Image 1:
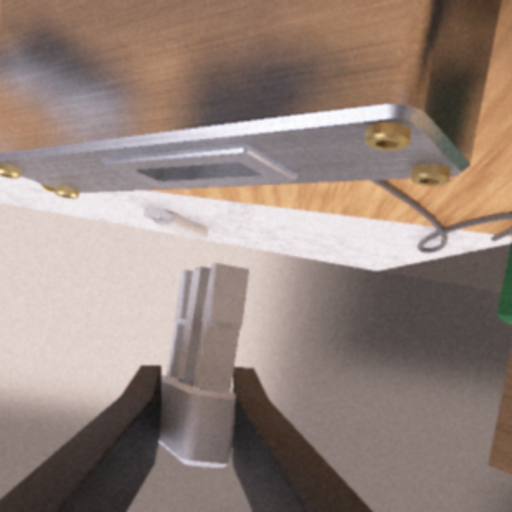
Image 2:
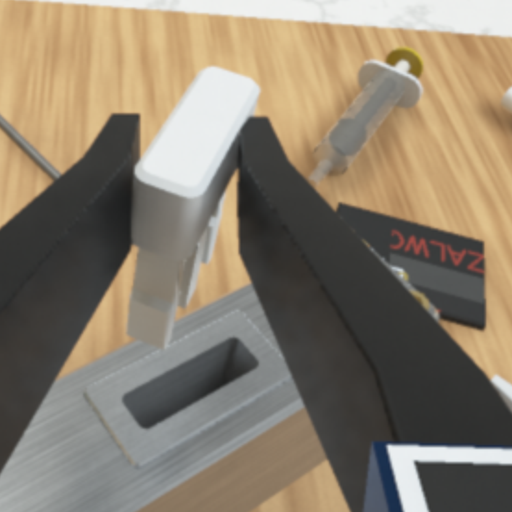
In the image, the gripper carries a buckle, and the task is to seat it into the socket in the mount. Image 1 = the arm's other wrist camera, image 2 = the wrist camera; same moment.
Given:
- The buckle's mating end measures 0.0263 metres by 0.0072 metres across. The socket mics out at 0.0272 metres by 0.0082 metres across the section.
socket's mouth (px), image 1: (195, 172)
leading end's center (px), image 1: (213, 269)
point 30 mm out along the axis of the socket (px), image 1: (172, 323)
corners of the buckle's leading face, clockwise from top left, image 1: (181, 270), (215, 262), (250, 269), (211, 275)
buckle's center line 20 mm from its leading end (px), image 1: (198, 364)
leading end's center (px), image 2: (171, 292)
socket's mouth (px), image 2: (192, 380)
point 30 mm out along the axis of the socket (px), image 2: (217, 273)
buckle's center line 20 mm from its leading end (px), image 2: (185, 212)
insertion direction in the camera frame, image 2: [-0.13, 0.75, 0.65]
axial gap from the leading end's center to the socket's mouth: 17.5 mm
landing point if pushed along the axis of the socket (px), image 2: (159, 352)
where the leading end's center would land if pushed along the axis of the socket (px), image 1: (226, 184)
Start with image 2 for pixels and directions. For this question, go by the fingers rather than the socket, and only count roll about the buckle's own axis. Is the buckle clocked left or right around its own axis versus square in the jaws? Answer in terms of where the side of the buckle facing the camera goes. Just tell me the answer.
left
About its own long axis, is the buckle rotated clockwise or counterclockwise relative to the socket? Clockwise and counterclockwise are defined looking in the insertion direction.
counterclockwise
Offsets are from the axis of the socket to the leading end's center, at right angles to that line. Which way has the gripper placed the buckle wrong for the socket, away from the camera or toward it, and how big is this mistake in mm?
Away from the camera, 4.5 mm.
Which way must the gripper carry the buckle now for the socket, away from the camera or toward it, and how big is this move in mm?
Toward the camera, 4.5 mm.
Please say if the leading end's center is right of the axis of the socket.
no
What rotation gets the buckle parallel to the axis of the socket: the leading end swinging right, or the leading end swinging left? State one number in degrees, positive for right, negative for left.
0
